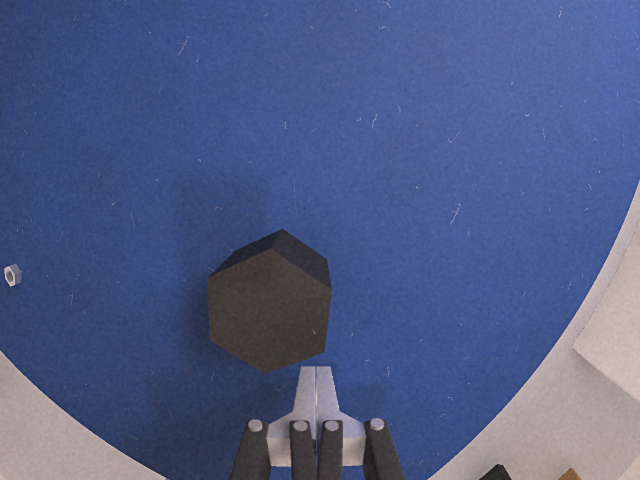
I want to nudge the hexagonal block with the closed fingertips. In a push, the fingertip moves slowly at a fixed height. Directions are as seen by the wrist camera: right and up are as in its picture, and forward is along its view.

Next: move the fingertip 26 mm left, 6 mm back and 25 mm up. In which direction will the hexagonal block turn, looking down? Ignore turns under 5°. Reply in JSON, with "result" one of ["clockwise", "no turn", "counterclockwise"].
{"result": "clockwise"}

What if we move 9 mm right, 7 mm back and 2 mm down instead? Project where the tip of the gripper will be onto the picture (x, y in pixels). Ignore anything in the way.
(335, 390)

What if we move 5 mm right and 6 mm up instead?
(327, 369)
